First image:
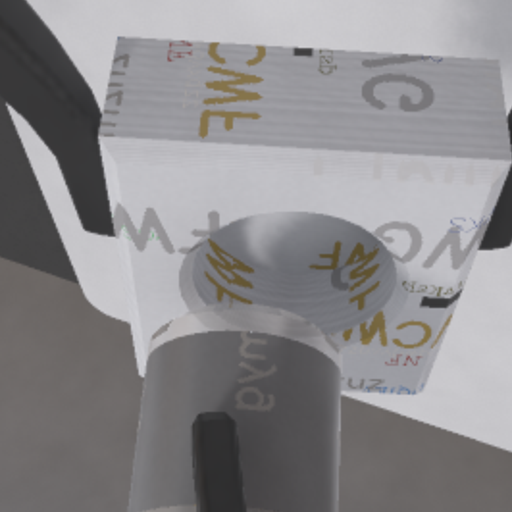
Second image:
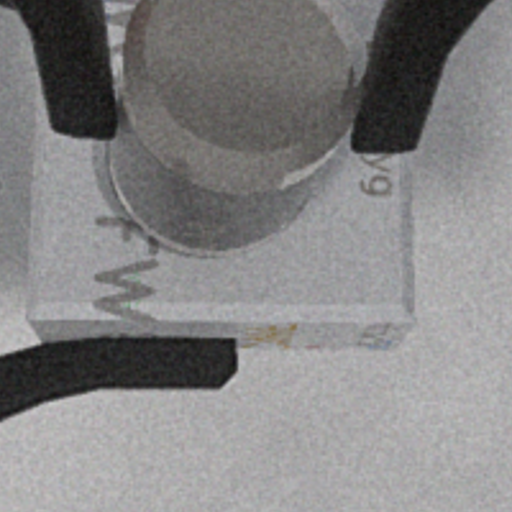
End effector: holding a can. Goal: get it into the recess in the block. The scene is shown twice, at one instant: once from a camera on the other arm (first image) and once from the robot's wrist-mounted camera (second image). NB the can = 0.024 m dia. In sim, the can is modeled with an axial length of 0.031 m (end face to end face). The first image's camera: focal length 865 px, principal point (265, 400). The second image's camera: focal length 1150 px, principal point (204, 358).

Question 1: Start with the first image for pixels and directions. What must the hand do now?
Tilt the can's rear end 7.3° nearer to the camera, pivoting on its leading end. Shift the can 0.006 m to the right. Then push it straight in.
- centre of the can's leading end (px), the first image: (246, 342)
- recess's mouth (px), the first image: (293, 290)
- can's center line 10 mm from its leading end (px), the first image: (240, 416)
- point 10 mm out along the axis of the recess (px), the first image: (291, 354)
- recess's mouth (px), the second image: (206, 147)
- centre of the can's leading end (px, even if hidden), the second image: (207, 165)
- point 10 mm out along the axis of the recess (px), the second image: (206, 116)
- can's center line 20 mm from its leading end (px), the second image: (232, 99)
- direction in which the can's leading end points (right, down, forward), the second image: [-0.12, 0.19, 0.97]
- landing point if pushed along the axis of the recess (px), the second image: (207, 189)
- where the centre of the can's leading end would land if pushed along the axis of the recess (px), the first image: (249, 288)

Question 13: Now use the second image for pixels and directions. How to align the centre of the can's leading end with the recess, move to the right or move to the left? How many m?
0.000 m

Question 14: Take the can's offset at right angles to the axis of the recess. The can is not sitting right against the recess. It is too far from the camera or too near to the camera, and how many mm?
Too near to the camera, by 6 mm.

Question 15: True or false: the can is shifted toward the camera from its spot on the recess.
True
